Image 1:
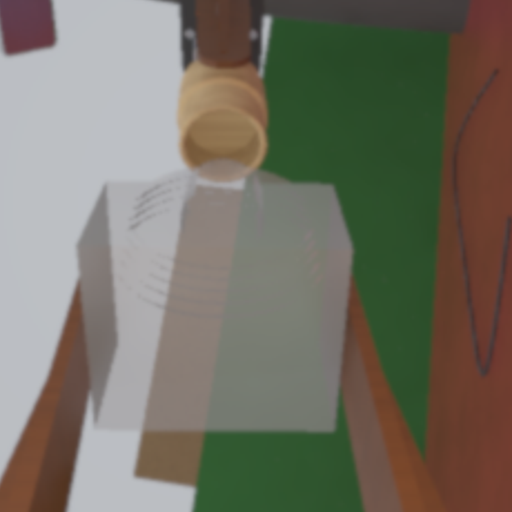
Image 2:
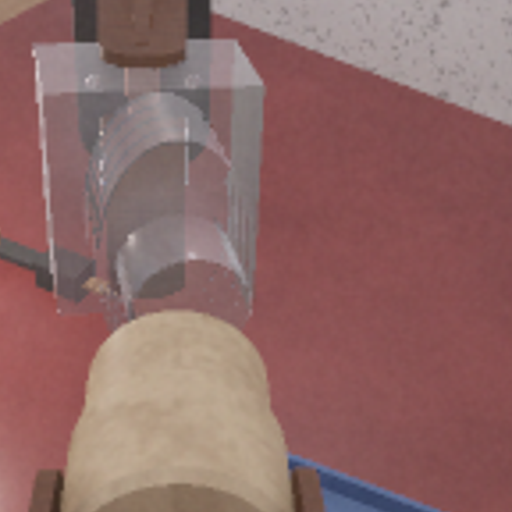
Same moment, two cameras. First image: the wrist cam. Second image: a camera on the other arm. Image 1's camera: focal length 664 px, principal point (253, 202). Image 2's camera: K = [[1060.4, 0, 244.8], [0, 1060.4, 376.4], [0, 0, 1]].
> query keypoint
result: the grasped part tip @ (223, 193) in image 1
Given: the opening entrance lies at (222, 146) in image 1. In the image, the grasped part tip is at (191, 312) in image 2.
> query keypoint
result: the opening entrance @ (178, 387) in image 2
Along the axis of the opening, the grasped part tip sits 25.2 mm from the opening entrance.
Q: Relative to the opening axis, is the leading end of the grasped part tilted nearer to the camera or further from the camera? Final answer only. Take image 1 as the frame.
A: Further
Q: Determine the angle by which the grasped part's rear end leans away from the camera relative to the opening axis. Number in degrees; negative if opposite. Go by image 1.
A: -9
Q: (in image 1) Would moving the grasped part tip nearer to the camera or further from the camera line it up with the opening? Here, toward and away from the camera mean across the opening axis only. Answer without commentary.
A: Nearer
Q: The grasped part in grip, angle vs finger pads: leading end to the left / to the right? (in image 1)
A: Right
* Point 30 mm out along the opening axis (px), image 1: (223, 195)
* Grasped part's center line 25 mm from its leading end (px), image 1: (221, 230)
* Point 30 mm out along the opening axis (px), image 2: (178, 299)
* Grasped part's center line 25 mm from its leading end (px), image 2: (170, 249)
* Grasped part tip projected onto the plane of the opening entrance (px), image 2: (192, 387)
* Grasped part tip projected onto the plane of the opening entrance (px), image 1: (222, 152)
